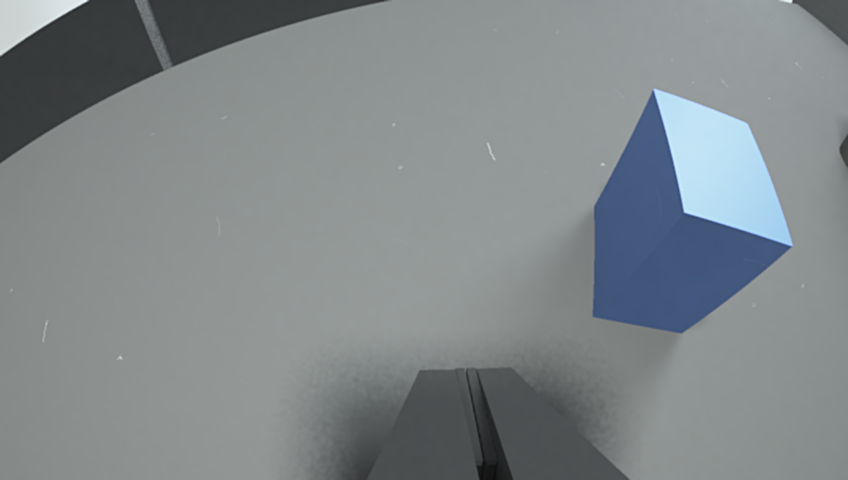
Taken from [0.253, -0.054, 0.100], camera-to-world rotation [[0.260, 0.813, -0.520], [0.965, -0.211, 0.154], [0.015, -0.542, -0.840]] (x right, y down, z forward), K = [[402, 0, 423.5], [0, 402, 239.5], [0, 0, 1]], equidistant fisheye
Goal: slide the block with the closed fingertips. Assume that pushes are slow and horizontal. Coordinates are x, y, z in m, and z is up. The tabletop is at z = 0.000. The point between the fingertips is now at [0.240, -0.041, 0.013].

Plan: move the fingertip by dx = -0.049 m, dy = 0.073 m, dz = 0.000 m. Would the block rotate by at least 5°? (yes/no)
yes
